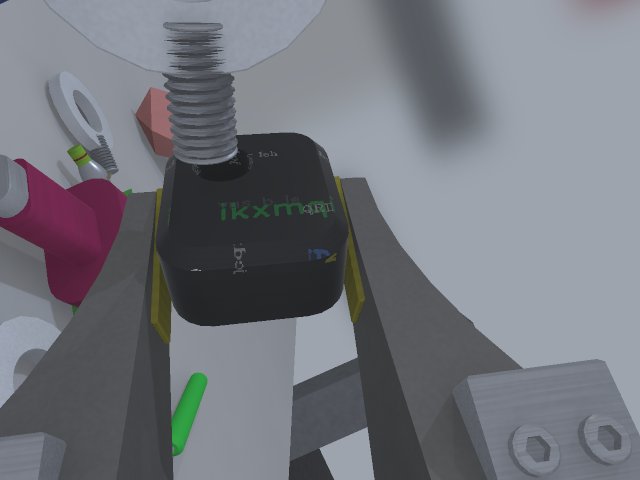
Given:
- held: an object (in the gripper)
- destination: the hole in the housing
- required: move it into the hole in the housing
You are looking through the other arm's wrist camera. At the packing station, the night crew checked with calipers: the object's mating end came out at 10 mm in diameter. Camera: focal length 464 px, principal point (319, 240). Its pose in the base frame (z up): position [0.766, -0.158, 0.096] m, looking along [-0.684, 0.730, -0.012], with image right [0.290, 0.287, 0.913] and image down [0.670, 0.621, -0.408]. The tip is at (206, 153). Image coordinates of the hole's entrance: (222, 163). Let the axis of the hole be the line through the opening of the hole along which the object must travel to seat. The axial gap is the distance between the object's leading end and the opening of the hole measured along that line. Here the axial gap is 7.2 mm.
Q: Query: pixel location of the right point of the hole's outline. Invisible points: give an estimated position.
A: (252, 160)
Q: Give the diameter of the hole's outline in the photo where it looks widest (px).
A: 60 px
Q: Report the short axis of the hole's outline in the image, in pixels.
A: 34 px
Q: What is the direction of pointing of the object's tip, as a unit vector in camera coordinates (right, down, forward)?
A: [-0.04, 0.84, 0.54]
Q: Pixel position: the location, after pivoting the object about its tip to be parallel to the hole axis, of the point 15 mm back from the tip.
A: (190, 56)
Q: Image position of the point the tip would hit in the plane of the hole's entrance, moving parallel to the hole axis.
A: (212, 189)
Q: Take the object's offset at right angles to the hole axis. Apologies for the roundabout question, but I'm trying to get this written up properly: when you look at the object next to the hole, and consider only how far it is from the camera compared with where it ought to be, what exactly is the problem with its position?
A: It's too close to the camera
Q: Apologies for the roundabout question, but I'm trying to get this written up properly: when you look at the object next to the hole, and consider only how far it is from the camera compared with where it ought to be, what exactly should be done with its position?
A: Move it farther from the camera
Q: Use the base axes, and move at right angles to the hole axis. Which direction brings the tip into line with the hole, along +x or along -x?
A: -x
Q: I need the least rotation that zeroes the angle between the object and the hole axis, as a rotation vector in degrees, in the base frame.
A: [4, 3, 10]
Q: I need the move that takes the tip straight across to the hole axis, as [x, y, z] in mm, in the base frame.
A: [-7.1, 0.9, 2.6]
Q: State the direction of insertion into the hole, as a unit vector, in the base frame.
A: [0.00, 0.94, -0.33]
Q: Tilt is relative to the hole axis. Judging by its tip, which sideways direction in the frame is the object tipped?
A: Left
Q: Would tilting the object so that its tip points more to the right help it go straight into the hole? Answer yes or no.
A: yes
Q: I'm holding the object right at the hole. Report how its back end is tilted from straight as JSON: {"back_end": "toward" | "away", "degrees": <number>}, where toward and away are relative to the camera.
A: {"back_end": "away", "degrees": 10.5}
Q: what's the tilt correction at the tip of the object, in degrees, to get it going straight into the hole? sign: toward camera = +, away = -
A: -10.5°
